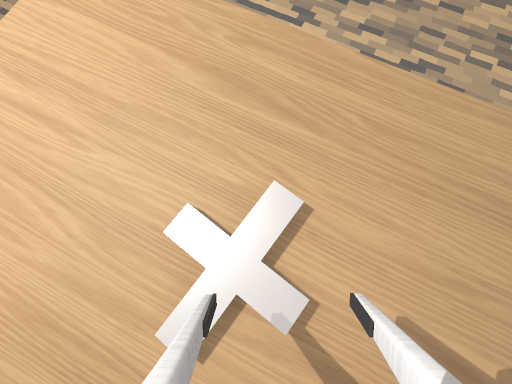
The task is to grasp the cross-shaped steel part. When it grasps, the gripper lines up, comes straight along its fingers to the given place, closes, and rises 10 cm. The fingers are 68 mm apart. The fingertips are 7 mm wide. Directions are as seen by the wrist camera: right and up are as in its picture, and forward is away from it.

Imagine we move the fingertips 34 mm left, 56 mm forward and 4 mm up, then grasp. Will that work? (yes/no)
yes

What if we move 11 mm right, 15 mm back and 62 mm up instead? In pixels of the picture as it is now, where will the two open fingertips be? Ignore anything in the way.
[236, 176] and [388, 174]

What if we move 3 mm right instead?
[222, 299] and [355, 298]

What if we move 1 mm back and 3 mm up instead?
[216, 294] and [349, 294]

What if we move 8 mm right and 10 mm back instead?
[230, 309] and [376, 308]

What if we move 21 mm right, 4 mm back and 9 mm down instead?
[257, 322] and [395, 322]

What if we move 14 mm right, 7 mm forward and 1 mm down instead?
[244, 296] and [369, 295]

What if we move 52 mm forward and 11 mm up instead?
[228, 251] and [320, 251]
